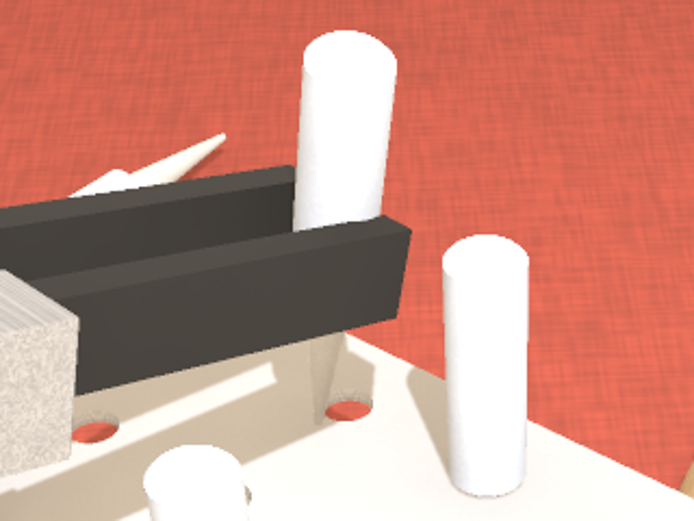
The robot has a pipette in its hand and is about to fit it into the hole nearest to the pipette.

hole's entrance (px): (346, 404)
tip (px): (318, 421)
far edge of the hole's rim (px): (345, 388)
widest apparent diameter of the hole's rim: 53 px
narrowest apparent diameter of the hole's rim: 33 px

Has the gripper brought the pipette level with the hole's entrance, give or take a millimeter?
yes
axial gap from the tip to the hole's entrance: 0.4 mm
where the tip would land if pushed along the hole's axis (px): (318, 422)

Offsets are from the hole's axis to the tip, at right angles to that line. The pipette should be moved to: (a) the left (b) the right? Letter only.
b

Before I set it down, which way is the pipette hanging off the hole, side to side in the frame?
Left

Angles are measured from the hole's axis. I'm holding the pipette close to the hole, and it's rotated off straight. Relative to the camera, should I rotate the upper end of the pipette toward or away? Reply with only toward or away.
away

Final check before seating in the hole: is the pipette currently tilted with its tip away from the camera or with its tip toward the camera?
It is tilted with its tip 10° away from the camera.

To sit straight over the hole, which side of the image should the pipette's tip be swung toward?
Right

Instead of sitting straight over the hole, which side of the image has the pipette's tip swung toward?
Left

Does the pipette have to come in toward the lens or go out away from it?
out

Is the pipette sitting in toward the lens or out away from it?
in
